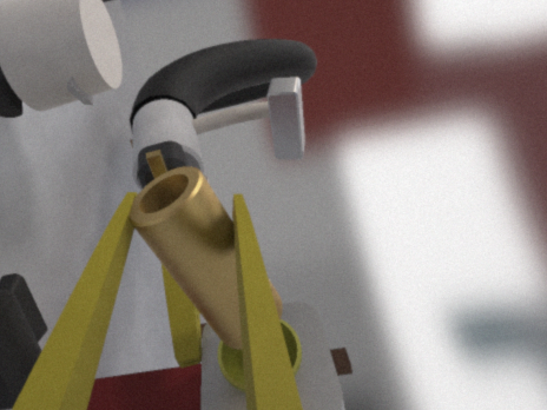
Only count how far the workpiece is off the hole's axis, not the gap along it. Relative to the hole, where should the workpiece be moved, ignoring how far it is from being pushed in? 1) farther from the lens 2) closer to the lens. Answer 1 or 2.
2
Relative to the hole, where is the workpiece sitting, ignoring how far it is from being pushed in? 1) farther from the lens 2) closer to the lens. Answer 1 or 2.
1
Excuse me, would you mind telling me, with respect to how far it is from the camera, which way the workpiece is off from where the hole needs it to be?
Too far from the camera
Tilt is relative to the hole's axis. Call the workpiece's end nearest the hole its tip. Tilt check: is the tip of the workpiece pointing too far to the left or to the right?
right
